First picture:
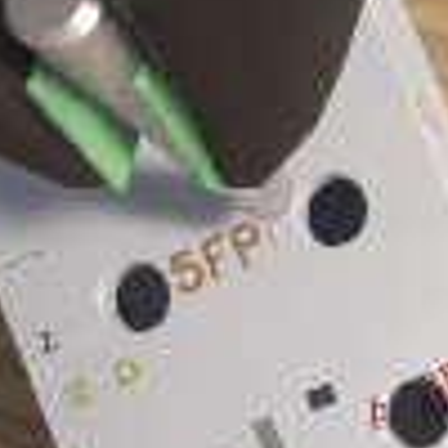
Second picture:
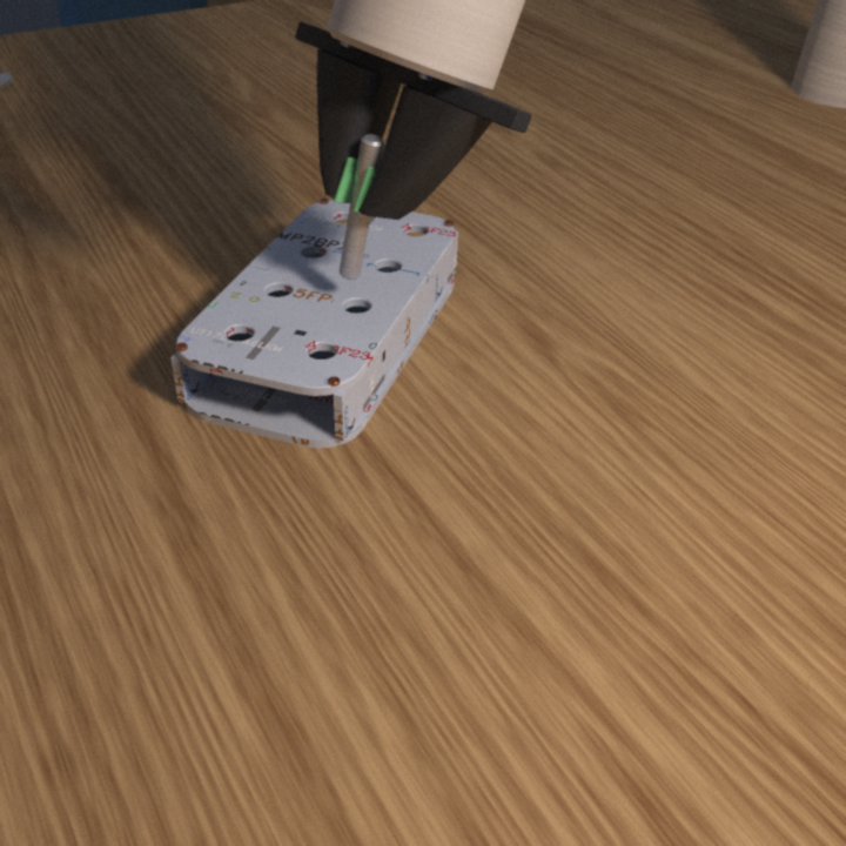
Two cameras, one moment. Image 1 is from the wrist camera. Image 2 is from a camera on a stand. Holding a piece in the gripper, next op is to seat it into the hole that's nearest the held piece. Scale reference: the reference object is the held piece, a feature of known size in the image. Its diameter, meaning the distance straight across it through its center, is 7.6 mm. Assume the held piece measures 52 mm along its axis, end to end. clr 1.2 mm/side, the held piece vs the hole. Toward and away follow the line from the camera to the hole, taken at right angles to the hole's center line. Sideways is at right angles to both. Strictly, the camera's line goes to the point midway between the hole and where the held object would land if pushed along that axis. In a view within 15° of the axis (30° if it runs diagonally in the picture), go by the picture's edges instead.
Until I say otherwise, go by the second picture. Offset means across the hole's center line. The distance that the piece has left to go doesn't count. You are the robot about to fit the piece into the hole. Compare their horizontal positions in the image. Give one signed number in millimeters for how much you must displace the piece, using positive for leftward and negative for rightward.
-2.5 mm

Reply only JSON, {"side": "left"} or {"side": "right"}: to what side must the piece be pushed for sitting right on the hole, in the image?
{"side": "right"}

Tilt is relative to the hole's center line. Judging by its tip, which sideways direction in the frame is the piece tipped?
Left

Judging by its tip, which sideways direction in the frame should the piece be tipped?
Right

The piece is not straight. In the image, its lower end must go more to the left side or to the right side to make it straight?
right

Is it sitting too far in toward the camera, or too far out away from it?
Too far out away from it

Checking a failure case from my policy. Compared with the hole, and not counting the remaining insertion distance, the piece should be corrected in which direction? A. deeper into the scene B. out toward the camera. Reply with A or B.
B
